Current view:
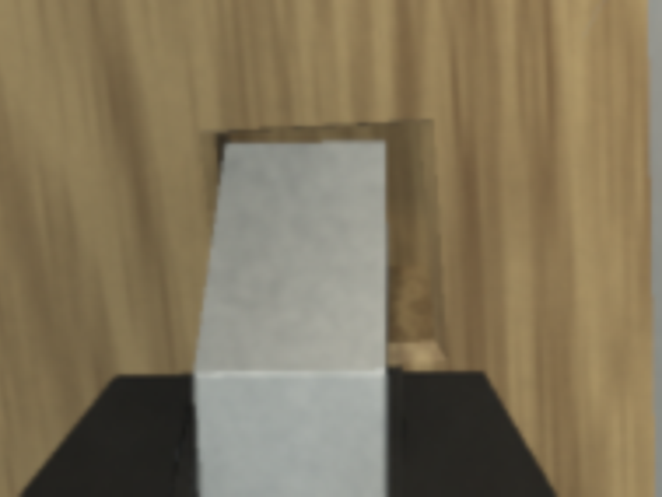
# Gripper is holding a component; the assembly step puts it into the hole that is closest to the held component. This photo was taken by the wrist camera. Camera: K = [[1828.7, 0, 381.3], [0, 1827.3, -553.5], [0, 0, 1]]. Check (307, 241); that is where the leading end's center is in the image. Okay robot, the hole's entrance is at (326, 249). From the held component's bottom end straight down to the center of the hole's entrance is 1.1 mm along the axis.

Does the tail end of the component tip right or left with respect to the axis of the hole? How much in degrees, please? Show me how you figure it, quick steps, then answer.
Leading end at (307, 241)
20 mm back along its center line: (298, 401)
If it were straight, that would be at (300, 419)
The difference has a component of 2.9 px left
At about 12.39 px/mm, that's 2.9 / 12.39 = 0.2 mm
Its tail end leans asin(0.2 / 20) = 1° that way, so its leading end points right
So: Left, 1°
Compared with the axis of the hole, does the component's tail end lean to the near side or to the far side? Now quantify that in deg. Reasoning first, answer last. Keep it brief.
If it were straight, the component would be seen about 42° from end-on
It's seen about 36° from end-on
Its tail end leans 42 - 36 = 6° to the near side, so its leading end points to the far side
So: Near side, 6°
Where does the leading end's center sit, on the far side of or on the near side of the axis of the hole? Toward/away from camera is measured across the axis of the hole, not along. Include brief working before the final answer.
Leading end at (307, 241), hole at (326, 249)
Gap along the axis ≈ 1.1 mm
Pushed straight in, it lands at (308, 232)
Its miss has a component of 16.1 px to the near side
Scale that way ≈ 8.86 px/mm
Offset = 16.1 / 8.86 = 1.8 mm
So: Near side
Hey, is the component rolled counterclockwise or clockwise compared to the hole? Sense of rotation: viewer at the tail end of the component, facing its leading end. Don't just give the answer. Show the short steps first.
Across its leading end, its midline runs from (229, 242) to (386, 240)
Matched to the hole, that would run from (229, 245) to (386, 237)
So it's rolled about 3° clockwise
So: Clockwise
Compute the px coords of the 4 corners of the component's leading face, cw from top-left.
(225, 142), (385, 140), (387, 337), (232, 339)
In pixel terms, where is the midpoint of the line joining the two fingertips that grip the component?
(300, 403)
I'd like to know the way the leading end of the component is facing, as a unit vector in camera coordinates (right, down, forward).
[0.00, -0.22, 0.97]
